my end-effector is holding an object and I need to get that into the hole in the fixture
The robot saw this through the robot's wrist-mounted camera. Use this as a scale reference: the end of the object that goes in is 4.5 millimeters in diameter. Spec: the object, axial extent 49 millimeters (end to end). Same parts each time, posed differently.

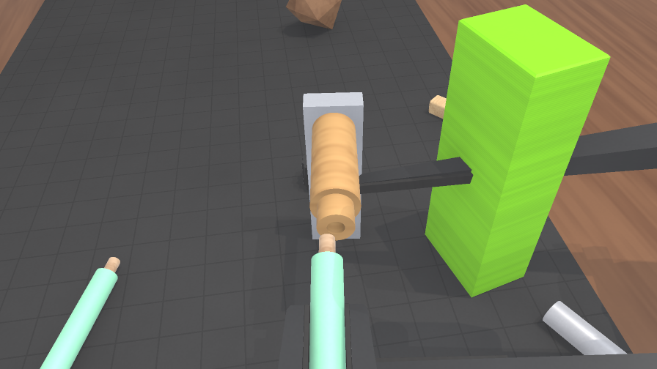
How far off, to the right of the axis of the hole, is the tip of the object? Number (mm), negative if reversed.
-2

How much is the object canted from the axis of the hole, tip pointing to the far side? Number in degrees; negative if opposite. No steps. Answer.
-6

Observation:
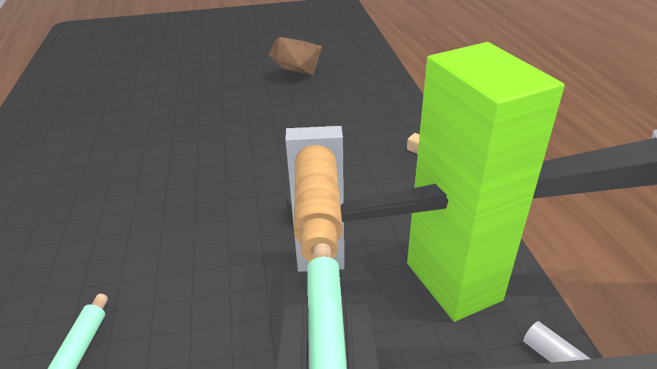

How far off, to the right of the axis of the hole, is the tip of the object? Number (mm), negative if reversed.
+1

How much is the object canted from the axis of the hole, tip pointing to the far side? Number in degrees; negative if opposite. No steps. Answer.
0

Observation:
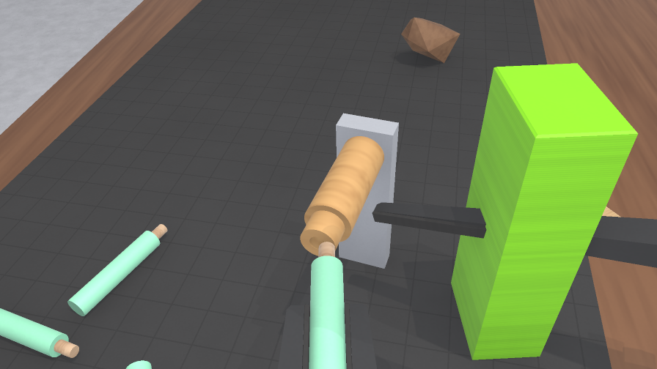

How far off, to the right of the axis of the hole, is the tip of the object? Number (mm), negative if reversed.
+3

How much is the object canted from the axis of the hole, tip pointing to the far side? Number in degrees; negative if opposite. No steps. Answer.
+8

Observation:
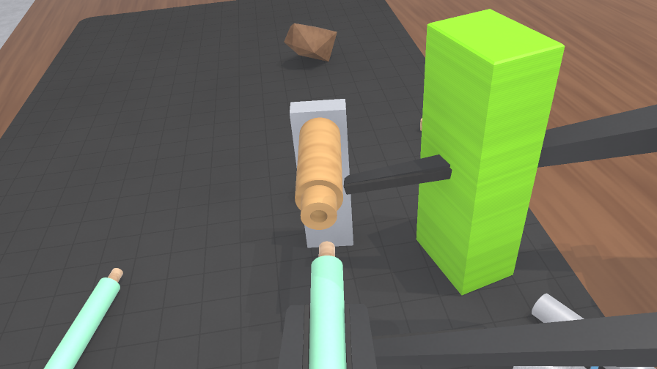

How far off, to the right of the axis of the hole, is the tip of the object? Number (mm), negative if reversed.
+2

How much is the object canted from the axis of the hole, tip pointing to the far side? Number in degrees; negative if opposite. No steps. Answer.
-2

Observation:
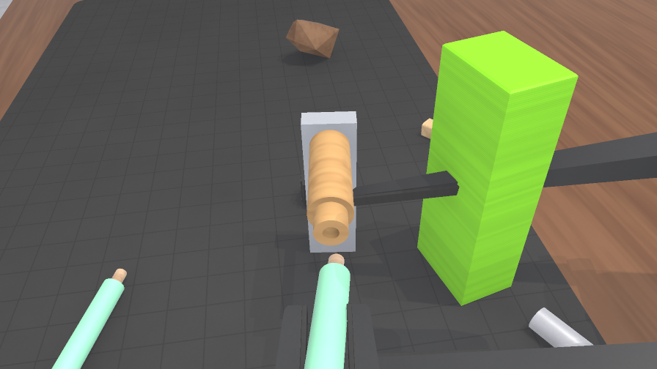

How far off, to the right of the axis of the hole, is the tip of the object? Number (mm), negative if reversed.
+1

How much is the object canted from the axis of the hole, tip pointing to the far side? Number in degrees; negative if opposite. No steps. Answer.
+12

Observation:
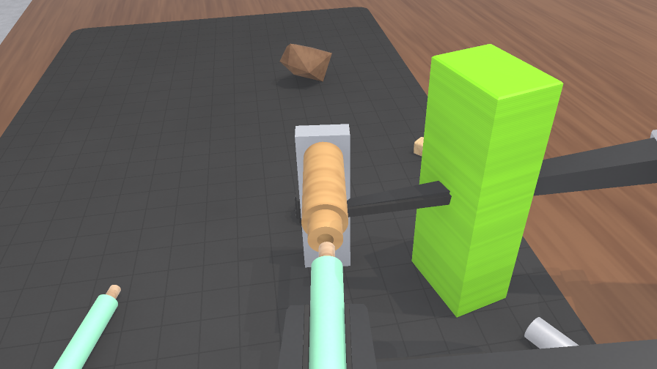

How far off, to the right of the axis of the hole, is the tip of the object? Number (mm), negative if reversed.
0

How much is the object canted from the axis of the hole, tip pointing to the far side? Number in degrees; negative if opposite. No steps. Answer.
-3

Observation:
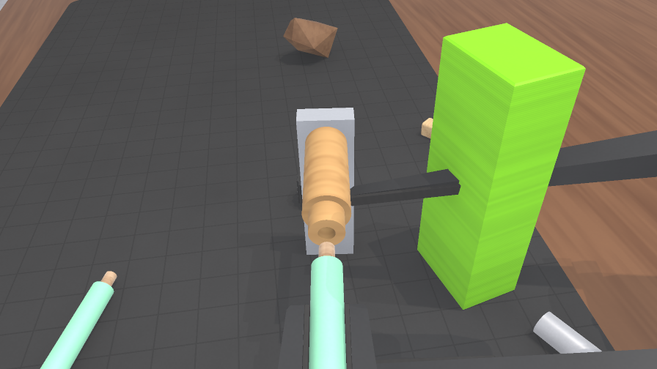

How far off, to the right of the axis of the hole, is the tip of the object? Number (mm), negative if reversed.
0

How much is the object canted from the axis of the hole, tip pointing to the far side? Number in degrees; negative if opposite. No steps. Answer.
0

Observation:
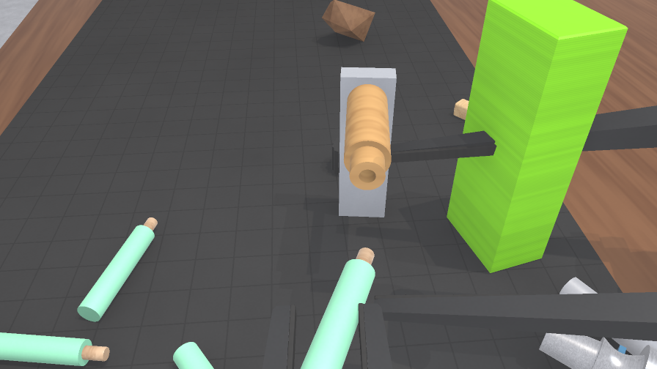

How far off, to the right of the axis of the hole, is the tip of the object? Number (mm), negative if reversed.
0

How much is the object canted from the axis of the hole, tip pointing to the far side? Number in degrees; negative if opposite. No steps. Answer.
+4
